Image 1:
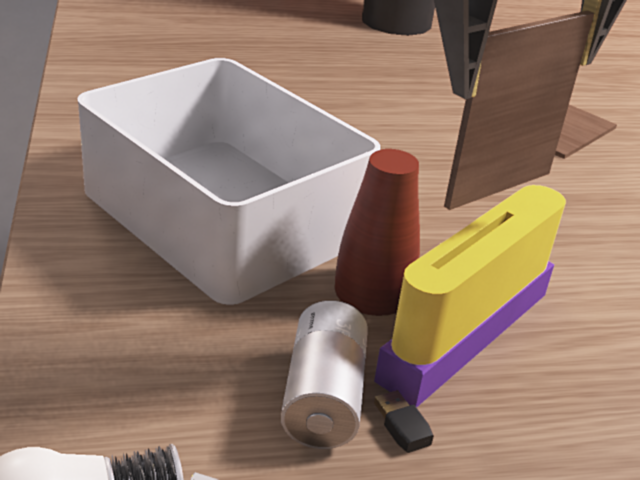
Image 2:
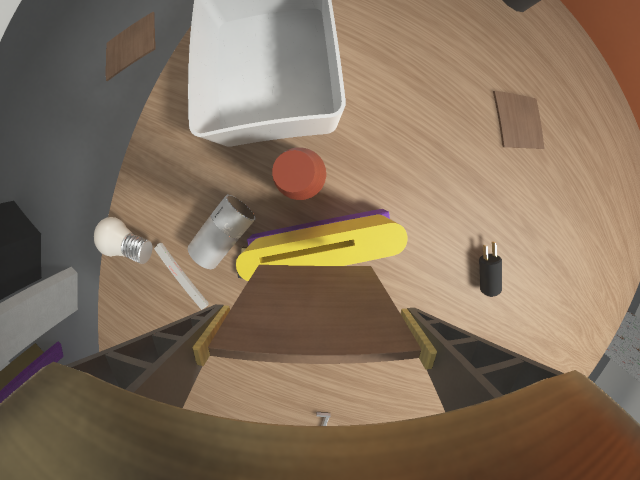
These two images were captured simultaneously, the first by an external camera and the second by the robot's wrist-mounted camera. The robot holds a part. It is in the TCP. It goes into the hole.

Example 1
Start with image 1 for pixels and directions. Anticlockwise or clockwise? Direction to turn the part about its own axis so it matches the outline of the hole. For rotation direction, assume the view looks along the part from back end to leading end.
anticlockwise
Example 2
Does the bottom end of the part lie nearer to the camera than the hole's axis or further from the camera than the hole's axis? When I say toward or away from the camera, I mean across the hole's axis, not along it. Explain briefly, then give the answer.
Image 1: leading end at x=498, y=189, hole at x=474, y=238
Image 2: leading end at x=315, y=268, hole at x=306, y=251
Let g be the gap along the axis, d the offset away from image 1's camera, and s the offset to the right in image 1
s ≈ 5.4 mm
In image 1 it looks 23.5 mm out along the axis: 0.84 g + 0.54 d = 23.5
In image 2 it looks 8.8 mm out along the axis: 0.28 g - 0.67 d + 0.69 s = 8.8
Solving: g = 25.9 mm, d = 3.2 mm
Answer: further
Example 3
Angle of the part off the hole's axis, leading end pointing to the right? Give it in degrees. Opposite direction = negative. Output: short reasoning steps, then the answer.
Leading end at x=498, y=189
50 mm back along its center line: x=523, y=86
If it were straight, that would be at x=523, y=86
The difference has a component of 0.0 px to the left
At about 2.47 px/mm, that's 0.0 / 2.47 = 0.0 mm
Its back end leans asin(0.0 / 50) = 0° that way
Answer: 0
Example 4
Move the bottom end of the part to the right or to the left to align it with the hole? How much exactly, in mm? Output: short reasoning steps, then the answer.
Leading end at x=498, y=189, hole at x=474, y=238
Gap along the axis ≈ 25.8 mm
Pushed straight in, it lands at x=487, y=237
Its miss has a component of 12.0 px to the right
Scale that way ≈ 2.2 px/mm
Offset = 12.0 / 2.2 = 5.5 mm
Answer: left, 5.5 mm
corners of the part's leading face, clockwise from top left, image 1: x=443, y=206, x=543, y=170, x=549, y=174, x=449, y=210
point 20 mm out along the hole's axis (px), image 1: x=483, y=201
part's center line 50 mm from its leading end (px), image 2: x=314, y=313
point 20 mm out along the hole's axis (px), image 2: x=304, y=261
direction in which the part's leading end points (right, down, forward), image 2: [-0.02, -0.24, 0.97]
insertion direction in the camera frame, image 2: [-0.02, -0.24, 0.97]
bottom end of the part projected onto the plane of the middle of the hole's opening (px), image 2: x=315, y=255
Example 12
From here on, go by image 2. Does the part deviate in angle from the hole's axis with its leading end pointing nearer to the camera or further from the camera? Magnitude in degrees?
0 deg
